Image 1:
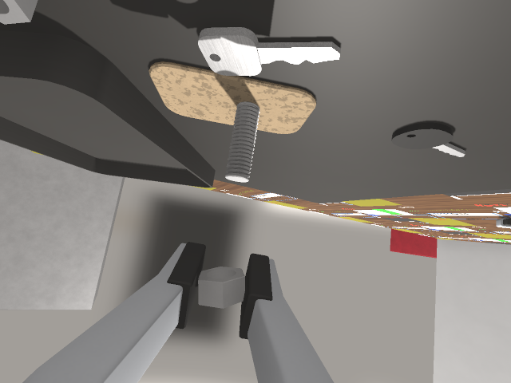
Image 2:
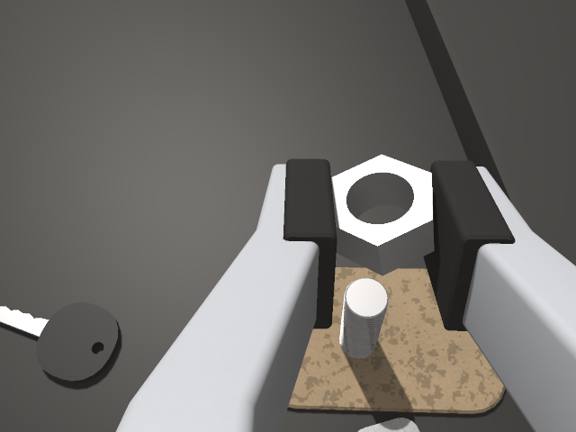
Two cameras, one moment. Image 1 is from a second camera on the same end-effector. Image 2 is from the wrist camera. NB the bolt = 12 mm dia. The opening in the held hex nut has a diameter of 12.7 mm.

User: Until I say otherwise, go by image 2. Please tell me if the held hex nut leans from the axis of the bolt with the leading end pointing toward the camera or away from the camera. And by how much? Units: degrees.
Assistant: 6° toward
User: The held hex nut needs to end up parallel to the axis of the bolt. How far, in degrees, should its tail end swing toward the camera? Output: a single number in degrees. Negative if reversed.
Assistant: 6
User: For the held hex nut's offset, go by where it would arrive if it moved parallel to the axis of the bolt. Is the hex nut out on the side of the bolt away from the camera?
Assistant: No
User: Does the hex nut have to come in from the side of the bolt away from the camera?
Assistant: No
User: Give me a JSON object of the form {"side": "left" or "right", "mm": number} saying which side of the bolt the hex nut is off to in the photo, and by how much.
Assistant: {"side": "right", "mm": 1}
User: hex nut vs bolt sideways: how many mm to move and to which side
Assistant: 1 mm, left
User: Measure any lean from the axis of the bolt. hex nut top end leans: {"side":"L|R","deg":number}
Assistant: {"side":"L","deg":12}
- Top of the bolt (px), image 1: (236, 179)
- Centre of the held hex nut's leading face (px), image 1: (221, 273)
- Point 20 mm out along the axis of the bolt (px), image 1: (230, 221)
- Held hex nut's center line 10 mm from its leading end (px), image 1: (221, 296)
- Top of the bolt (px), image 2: (366, 297)
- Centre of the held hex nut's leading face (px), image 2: (384, 229)
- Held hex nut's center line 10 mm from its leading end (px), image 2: (379, 198)
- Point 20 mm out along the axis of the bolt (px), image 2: (373, 265)
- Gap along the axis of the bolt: 43 mm
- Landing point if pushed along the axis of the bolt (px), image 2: (367, 307)
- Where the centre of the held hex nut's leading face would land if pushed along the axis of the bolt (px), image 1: (236, 178)
